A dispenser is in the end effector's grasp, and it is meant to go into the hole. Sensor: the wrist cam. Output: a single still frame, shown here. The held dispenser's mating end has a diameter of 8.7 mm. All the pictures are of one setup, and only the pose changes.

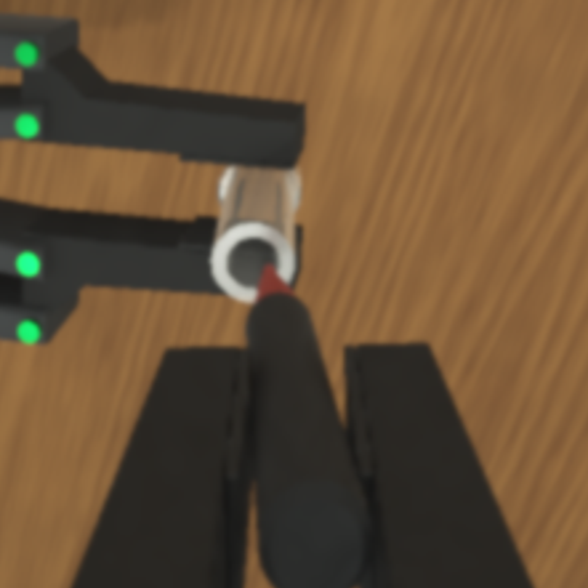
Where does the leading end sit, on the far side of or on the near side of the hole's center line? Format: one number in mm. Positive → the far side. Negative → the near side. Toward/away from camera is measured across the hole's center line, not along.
-0.3
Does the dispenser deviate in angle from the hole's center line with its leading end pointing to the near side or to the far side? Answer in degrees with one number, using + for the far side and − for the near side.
13

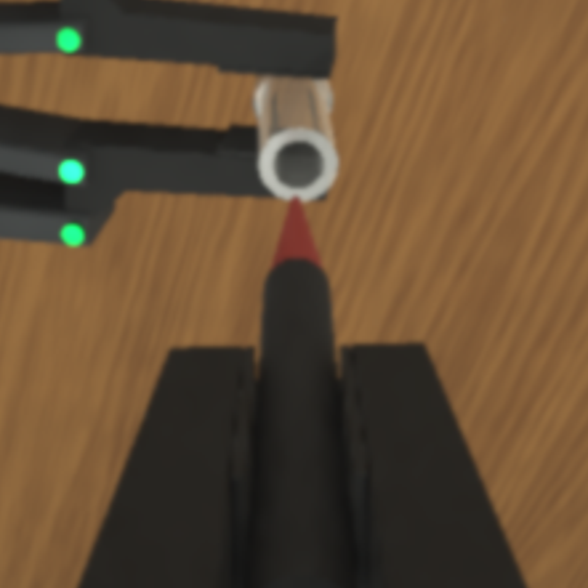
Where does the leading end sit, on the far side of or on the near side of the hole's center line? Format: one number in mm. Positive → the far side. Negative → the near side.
1.3
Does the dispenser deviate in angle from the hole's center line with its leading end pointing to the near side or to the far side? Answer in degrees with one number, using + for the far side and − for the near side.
5

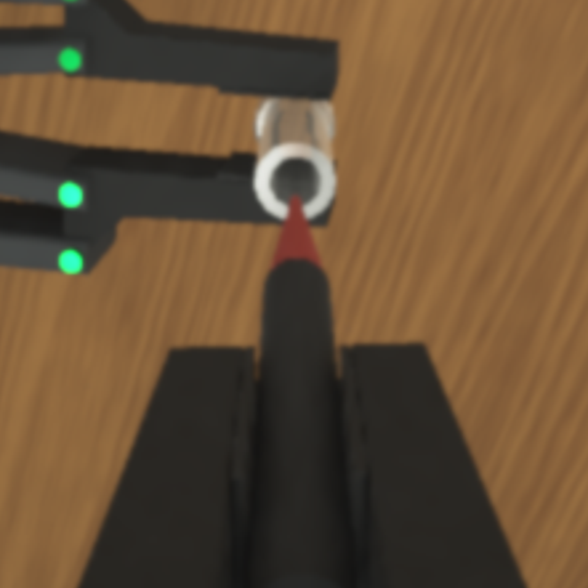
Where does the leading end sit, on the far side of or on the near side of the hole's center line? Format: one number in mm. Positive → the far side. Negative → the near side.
0.0
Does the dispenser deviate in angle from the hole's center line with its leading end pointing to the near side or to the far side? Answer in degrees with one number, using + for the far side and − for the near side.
0

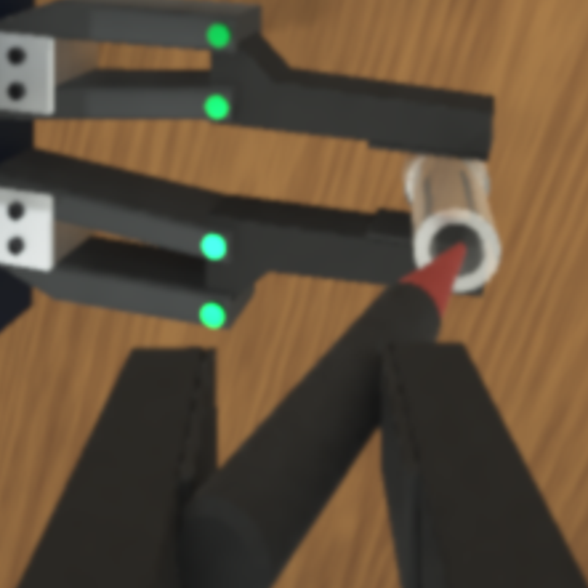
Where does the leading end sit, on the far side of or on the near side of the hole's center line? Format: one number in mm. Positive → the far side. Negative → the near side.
-1.3
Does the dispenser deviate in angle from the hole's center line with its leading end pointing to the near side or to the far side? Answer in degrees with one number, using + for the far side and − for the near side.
8

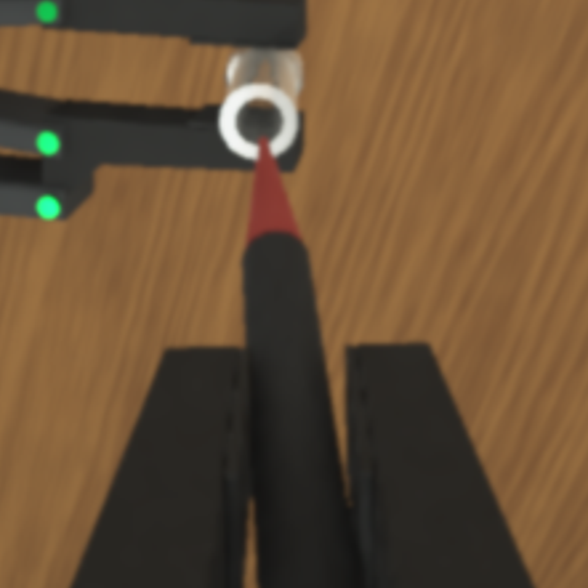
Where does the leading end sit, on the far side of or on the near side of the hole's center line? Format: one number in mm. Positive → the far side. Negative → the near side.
-2.5
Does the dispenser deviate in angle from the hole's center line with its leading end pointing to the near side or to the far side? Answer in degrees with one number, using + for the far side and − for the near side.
-11

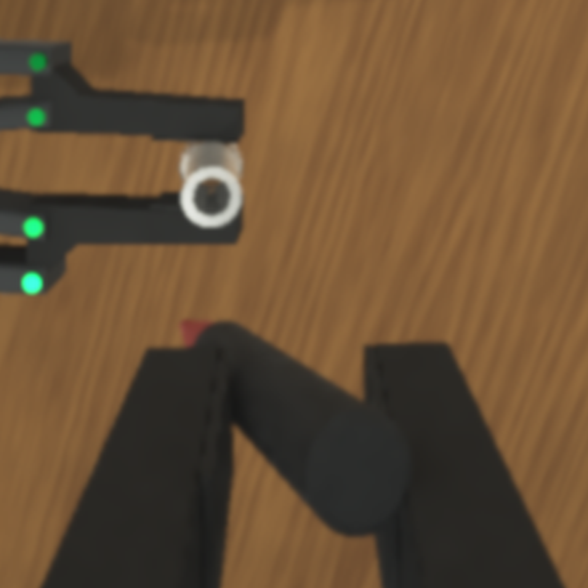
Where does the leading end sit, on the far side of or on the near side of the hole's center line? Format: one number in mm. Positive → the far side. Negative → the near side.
3.2
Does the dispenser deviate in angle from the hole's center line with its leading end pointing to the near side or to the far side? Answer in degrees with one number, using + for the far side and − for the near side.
14

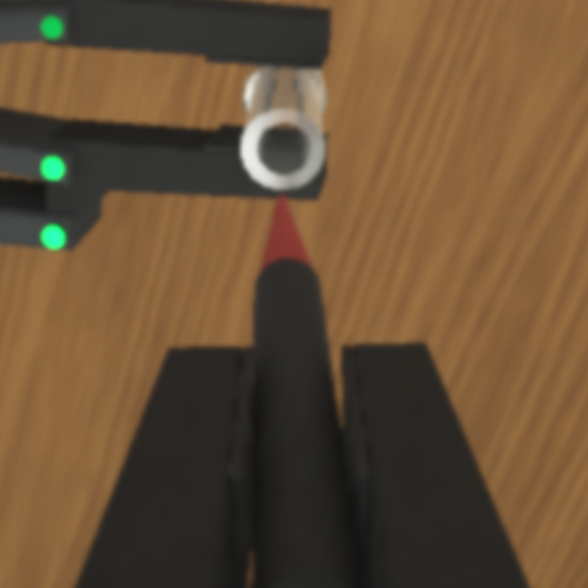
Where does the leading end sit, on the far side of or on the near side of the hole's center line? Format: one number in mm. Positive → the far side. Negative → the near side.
8.3
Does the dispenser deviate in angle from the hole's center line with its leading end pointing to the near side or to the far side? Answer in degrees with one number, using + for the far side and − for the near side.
0

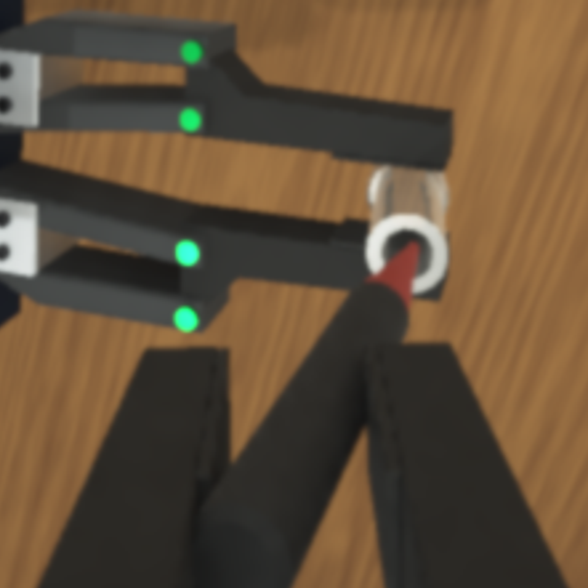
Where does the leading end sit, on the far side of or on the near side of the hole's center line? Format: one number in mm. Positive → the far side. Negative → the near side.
-5.1
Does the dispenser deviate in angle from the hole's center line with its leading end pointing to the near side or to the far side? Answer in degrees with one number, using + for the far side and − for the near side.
5
